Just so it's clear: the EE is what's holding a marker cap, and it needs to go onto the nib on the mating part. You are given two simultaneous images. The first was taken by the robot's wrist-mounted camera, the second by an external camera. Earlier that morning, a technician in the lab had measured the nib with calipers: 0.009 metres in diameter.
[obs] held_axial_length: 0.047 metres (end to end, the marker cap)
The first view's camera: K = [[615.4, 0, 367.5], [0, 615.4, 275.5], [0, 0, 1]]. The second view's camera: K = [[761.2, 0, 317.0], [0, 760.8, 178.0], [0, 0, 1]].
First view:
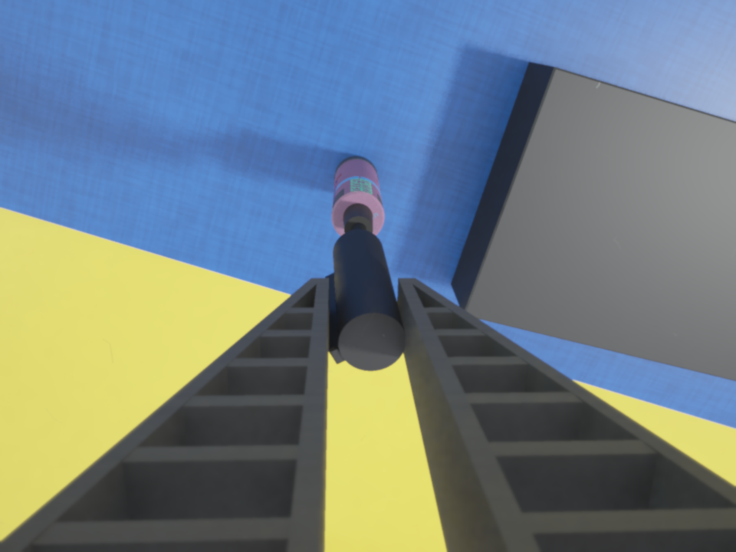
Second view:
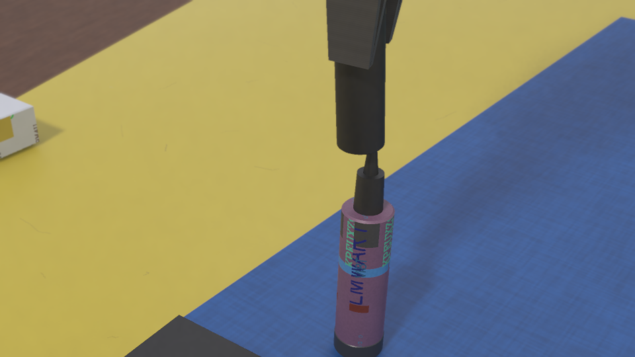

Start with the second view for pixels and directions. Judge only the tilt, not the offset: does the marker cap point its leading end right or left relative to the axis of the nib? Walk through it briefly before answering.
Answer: Leading end at [360, 143]
20 mm back along its center line: [360, 79]
If it were straight, that would be at [364, 78]
The difference has a component of 4.7 px left
At about 3.66 px/mm, that's 4.7 / 3.66 = 1.3 mm
Its rear end leans asin(1.3 / 20) = 4° that way, so its leading end points right
Answer: Right

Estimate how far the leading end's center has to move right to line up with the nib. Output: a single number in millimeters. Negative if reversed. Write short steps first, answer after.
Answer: Leading end at [360, 143], nib at [372, 147]
Gap along the axis ≈ 0.6 mm
Pushed straight on, it lands at [360, 145]
Its miss has a component of 12.1 px left
Scale that way ≈ 3.5 px/mm
Offset = 12.1 / 3.5 = 3.5 mm
Answer: 3.5

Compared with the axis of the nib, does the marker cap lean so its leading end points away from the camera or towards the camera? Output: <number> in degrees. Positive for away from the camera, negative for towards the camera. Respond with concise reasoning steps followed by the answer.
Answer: If it were straight, the marker cap would be seen about 63° from end-on
It's seen about 61° from end-on
Its rear end leans 63 - 61 = 2° towards the camera, so its leading end points away from the camera
Answer: 2

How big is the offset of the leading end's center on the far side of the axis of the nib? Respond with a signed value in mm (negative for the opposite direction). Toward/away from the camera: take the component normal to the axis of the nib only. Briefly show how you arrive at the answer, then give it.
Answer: The second view: leading end at [360, 143], nib at [372, 147]
The first view: leading end at [358, 252], nib at [359, 239]
Let g be the gap along the axis, d the offset away from the second view's camera, and s the offset to the right in the second view
s ≈ -3.5 mm
In the second view it looks 1.0 mm out along the axis: 0.89 g + 0.45 d = 1.0
In the first view it looks -0.4 mm across the axis (right is positive): -0.98 d - 0.19 s = -0.4
Solving: g = 0.6 mm, d = 1.1 mm
Answer: 1.1
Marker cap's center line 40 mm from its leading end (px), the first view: [369, 326]
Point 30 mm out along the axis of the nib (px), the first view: [361, 282]
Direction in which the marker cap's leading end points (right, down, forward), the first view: [-0.08, -0.43, 0.90]
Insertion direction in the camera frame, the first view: [-0.03, -0.38, 0.93]
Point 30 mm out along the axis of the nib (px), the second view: [379, 47]
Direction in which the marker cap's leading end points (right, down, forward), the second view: [0.04, 0.85, 0.52]
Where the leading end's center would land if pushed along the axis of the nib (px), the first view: [358, 252]
